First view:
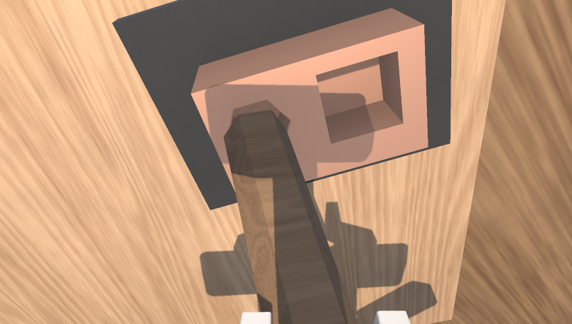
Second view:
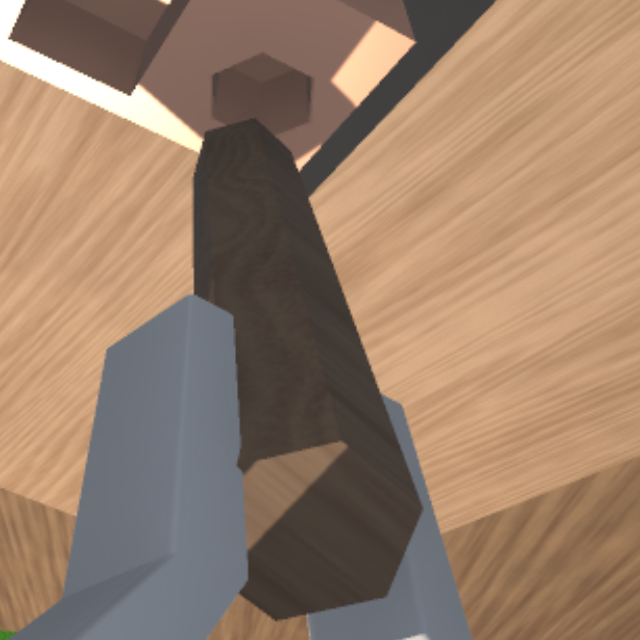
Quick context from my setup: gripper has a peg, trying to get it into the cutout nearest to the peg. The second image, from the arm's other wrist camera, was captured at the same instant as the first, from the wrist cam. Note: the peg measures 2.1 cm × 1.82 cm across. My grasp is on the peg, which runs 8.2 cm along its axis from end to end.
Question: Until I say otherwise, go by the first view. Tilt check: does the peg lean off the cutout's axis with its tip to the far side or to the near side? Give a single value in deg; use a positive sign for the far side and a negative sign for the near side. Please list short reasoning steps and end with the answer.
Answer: If it were straight, the peg would be seen about 28° from end-on
It's seen about 48° from end-on
Its tail end leans 48 - 28 = 20° to the far side, so its tip points to the near side
Answer: -20
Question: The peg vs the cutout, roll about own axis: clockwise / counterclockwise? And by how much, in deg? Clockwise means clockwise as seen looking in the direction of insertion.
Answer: clockwise, 15°
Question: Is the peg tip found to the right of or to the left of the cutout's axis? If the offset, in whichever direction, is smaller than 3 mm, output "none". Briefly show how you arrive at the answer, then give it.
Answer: Tip at [255, 132], cutout at [259, 130]
Gap along the axis ≈ 13.9 mm
Pushed straight in, it lands at [253, 114]
Its miss has a component of 4.0 px left
Scale that way ≈ 2.7 px/mm
Offset = 4.0 / 2.7 = 1.5 mm
Answer: none
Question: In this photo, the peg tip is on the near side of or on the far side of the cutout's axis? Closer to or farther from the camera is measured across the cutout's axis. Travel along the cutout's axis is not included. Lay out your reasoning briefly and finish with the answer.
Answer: The first view: tip at [255, 132], cutout at [259, 130]
The second view: tip at [241, 164], cutout at [261, 100]
Let g be the gap along the axis, d the offset away from the first view's camera, and s the offset to the right in the first view
s ≈ -1.5 mm
In the first view it looks 0.5 mm out along the axis: 0.47 g + 0.88 d + 0.01 s = 0.5
In the second view it looks 13.3 mm out along the axis: 0.62 g - 0.58 d - 0.54 s = 13.3
Solving: g = 13.8 mm, d = -6.8 mm
Answer: near side
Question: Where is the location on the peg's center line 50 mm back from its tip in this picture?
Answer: [297, 276]
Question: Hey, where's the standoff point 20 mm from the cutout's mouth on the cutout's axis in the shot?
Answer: [261, 159]
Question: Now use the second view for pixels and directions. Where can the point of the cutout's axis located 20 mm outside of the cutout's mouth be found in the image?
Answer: [259, 164]
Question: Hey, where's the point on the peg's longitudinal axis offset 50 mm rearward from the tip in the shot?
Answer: [268, 313]
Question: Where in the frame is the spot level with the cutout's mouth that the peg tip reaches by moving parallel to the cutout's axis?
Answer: [244, 121]
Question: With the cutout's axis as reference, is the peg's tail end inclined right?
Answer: yes
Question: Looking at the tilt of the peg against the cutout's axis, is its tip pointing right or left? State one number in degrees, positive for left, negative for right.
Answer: 6
